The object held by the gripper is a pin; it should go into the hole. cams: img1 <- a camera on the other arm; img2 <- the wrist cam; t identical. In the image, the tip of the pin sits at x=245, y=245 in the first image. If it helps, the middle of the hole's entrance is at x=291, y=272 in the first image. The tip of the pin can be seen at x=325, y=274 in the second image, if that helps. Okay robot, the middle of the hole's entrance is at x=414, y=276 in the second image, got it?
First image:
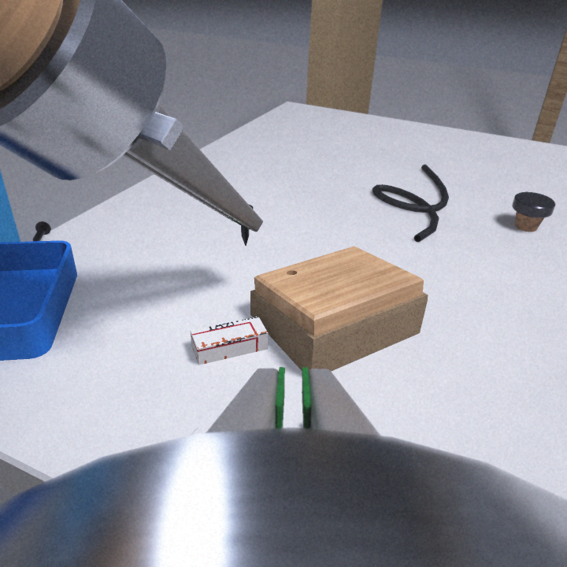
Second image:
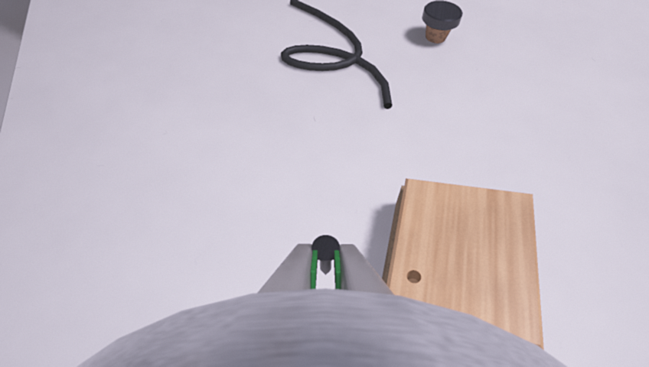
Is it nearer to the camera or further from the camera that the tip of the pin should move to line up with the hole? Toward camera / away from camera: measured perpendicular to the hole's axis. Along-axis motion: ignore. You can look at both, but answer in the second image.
further
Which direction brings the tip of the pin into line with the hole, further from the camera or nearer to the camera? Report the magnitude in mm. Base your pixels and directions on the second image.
further, 1 mm
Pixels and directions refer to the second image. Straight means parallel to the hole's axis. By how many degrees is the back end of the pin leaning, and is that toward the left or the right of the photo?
7°, toward the right.
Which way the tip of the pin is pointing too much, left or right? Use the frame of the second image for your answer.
It points too much to the left.
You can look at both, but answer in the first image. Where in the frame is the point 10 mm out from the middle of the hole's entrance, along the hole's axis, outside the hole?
x=291, y=257
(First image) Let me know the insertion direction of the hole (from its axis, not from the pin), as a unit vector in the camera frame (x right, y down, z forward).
[0.04, 0.89, 0.45]
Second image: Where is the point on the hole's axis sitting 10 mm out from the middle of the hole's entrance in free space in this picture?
x=415, y=266
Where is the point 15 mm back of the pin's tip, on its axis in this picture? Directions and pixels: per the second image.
x=325, y=259
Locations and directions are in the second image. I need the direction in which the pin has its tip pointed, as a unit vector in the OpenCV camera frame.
[0.01, 0.59, 0.81]
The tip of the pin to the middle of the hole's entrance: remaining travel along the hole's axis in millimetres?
8 mm
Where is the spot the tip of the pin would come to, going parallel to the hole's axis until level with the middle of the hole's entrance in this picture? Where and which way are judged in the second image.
x=327, y=282
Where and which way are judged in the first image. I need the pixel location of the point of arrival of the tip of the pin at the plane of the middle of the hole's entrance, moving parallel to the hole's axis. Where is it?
x=246, y=257
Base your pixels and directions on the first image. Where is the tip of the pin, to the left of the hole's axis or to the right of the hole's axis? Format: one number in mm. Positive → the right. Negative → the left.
-27
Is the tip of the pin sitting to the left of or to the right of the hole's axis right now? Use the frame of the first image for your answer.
left
